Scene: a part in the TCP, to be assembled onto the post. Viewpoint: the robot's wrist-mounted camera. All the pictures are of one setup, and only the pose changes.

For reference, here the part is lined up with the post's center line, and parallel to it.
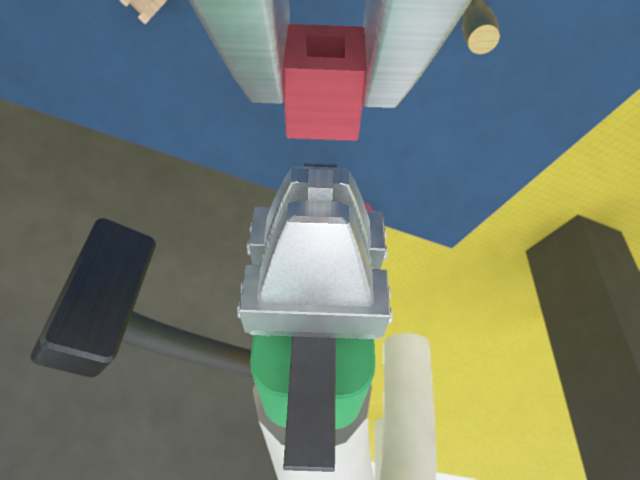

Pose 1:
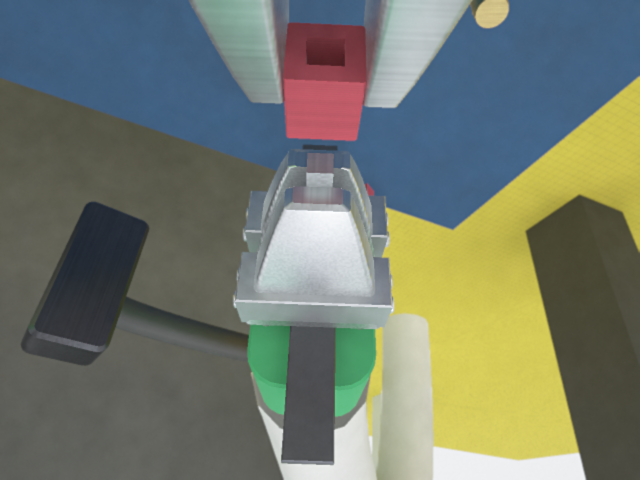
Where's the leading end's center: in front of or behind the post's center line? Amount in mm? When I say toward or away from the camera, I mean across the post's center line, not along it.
4 mm behind

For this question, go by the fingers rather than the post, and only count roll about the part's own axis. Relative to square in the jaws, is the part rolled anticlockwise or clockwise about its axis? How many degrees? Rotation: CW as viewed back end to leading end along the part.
0°

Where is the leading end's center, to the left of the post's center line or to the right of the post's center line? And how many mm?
0 mm
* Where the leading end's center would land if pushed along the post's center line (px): (320, 151)
